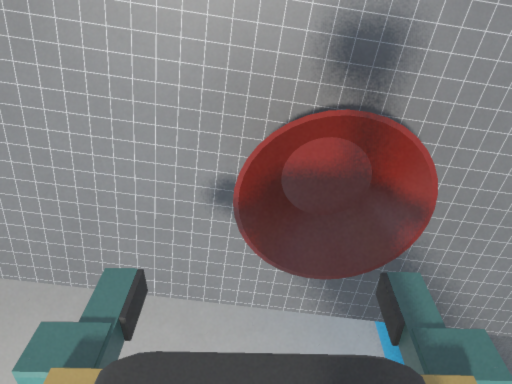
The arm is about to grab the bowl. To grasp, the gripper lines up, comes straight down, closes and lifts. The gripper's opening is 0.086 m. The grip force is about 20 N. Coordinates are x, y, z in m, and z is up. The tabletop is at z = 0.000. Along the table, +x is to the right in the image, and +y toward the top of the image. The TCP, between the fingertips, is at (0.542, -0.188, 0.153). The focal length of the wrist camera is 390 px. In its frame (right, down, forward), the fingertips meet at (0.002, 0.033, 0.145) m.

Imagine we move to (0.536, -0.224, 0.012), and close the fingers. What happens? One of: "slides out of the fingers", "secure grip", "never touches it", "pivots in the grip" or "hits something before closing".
pivots in the grip
